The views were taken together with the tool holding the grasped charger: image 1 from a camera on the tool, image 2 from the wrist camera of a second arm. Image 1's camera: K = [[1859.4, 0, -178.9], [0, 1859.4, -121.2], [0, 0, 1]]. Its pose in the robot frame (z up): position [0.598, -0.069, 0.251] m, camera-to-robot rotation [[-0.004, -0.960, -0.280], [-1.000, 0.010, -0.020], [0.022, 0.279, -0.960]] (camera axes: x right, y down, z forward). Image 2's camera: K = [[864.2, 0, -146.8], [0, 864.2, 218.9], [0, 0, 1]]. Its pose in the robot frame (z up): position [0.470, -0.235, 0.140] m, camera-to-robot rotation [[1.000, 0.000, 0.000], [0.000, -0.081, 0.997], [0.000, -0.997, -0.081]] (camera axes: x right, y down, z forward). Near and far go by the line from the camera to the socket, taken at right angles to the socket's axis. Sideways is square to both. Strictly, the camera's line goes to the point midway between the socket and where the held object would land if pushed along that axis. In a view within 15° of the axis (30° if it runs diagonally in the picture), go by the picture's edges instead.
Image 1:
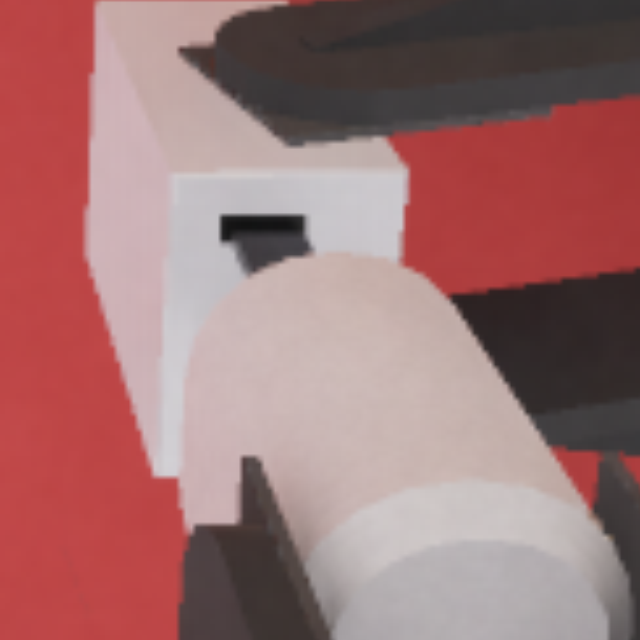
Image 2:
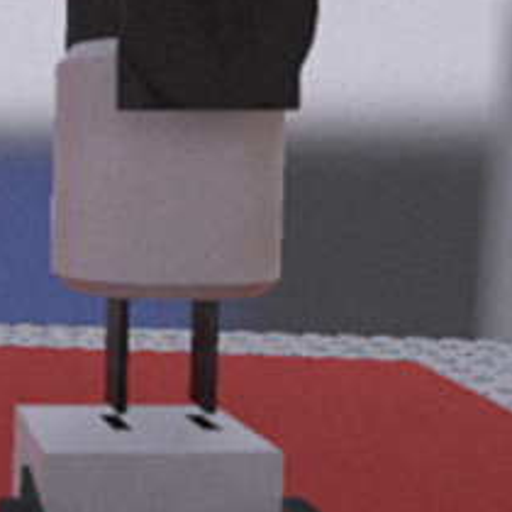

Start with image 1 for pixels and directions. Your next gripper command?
It's lined up and straight, so slide it straight in.
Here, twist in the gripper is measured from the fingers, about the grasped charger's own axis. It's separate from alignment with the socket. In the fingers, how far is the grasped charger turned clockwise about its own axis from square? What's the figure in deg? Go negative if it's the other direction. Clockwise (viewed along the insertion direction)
0
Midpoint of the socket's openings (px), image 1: (258, 293)
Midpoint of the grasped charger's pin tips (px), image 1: (263, 303)
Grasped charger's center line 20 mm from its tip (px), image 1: (323, 428)
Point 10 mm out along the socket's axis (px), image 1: (286, 350)
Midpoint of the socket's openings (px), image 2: (158, 421)
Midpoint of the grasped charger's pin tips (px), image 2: (158, 409)
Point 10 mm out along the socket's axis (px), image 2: (160, 354)
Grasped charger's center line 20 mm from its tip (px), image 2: (162, 273)
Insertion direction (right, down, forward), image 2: [0.00, 1.00, 0.07]
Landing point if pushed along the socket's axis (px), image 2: (158, 421)
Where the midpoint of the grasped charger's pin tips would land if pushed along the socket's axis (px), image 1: (258, 293)
